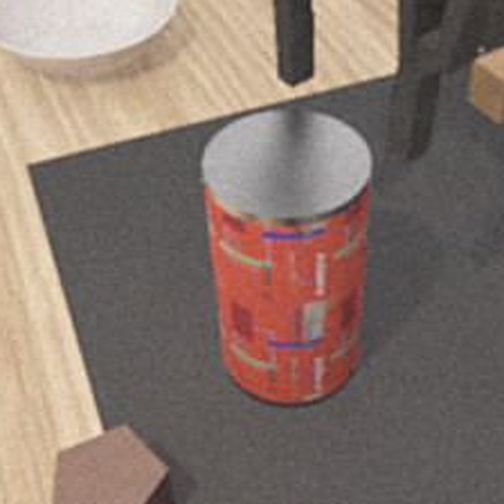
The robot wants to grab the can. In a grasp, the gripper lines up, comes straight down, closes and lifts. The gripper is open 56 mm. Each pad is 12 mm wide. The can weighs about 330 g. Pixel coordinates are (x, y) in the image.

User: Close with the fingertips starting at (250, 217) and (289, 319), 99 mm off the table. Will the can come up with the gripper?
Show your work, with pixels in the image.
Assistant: Way in: a finger hits the can at (262, 170).
Answer: No.
